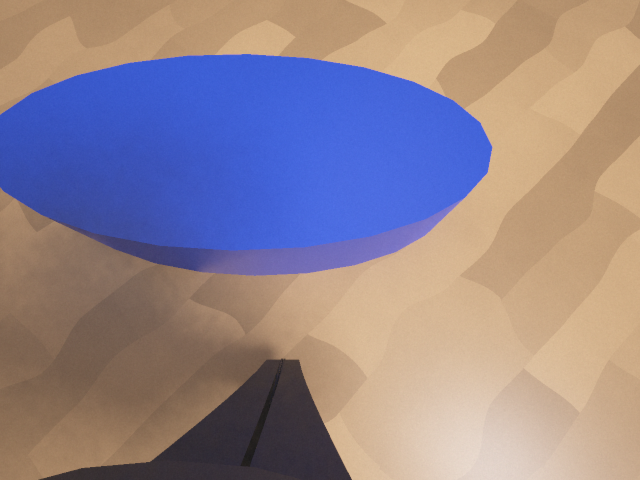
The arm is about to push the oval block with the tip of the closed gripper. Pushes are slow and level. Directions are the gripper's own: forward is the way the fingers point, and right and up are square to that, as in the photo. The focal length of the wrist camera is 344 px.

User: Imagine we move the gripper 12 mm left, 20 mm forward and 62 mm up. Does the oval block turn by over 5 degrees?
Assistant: No.
